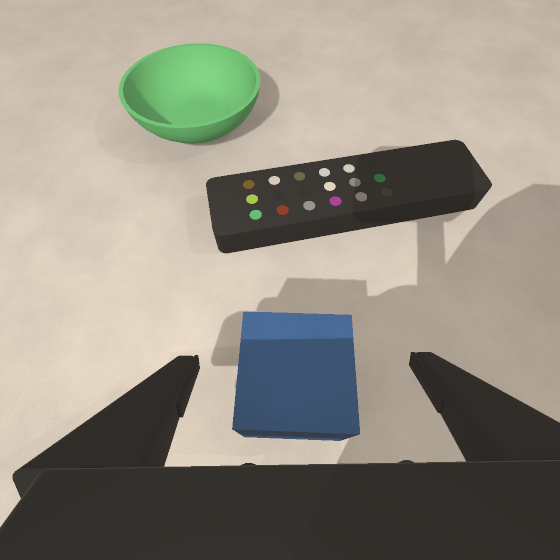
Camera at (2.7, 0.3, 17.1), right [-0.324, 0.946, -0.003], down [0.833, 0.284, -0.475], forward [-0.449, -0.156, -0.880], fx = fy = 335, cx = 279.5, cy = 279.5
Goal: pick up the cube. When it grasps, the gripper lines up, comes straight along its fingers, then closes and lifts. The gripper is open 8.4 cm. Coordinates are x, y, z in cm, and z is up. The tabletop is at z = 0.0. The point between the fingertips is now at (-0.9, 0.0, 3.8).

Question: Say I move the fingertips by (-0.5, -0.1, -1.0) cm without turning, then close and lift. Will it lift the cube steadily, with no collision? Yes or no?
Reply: Yes

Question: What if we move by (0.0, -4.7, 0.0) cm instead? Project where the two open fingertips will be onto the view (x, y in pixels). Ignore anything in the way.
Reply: (97, 325) and (296, 322)

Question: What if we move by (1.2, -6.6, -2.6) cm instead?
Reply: (77, 354) and (251, 352)
